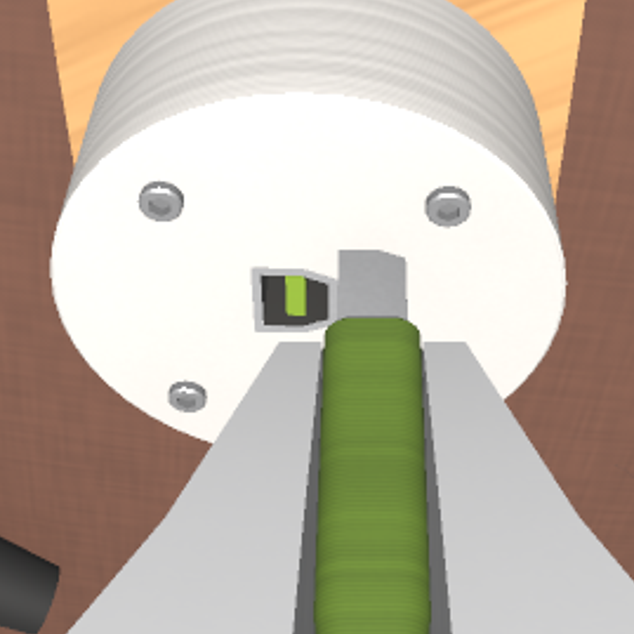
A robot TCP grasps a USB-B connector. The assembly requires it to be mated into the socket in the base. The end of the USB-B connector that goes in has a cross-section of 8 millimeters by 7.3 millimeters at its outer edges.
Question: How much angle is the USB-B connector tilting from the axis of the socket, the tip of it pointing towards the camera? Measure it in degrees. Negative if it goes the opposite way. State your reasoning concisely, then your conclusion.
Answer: If it were straight, the USB-B connector would be seen about 45° from end-on
It's seen about 44° from end-on
Its rear end leans 45 - 44 = 1° towards the camera, so its tip points away from the camera
=> -1
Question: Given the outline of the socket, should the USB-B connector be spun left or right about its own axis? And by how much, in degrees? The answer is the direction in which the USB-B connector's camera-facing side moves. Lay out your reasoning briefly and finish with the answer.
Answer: Across its tip, its midline runs from (339, 274) to (405, 274)
Matched to the socket, that would run from (339, 274) to (405, 275)
So it's rolled about 1° left
=> Right, 1°
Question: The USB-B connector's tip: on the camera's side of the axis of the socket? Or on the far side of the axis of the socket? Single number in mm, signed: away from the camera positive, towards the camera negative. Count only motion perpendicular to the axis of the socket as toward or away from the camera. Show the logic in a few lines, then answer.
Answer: Tip at (372, 274), socket at (295, 301)
Gap along the axis ≈ 2.0 mm
Pushed straight in, it lands at (372, 261)
Its miss has a component of 42.1 px towards the camera
Scale that way ≈ 6.2 px/mm
Offset = 42.1 / 6.2 = 6.8 mm
=> -6.8
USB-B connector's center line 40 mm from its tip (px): (372, 588)
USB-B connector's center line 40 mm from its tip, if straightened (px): (372, 590)
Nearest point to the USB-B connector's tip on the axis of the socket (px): (294, 314)
